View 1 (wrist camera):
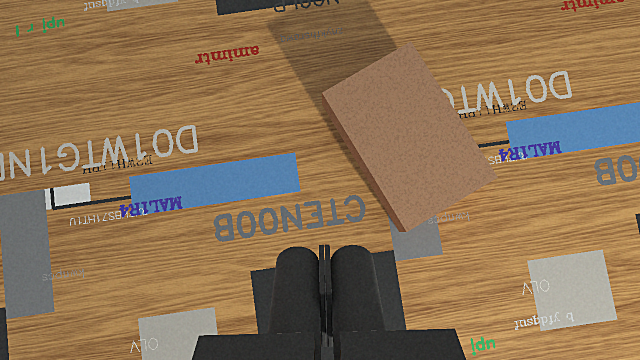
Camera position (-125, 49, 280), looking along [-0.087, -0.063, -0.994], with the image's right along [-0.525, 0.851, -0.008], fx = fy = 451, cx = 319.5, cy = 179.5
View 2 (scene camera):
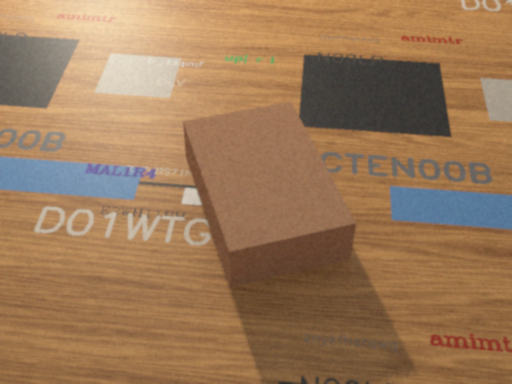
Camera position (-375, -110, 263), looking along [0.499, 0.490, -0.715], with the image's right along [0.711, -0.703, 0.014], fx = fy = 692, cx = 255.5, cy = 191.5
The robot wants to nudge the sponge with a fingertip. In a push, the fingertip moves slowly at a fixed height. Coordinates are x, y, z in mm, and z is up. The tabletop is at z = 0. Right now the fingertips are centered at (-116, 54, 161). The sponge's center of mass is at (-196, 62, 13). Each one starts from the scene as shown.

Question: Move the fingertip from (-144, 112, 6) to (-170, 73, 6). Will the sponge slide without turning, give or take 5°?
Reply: No.

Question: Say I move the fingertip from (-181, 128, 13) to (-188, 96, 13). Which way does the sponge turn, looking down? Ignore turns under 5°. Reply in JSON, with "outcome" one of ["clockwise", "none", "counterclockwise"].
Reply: {"outcome": "none"}

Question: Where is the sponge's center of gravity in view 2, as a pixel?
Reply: (262, 186)
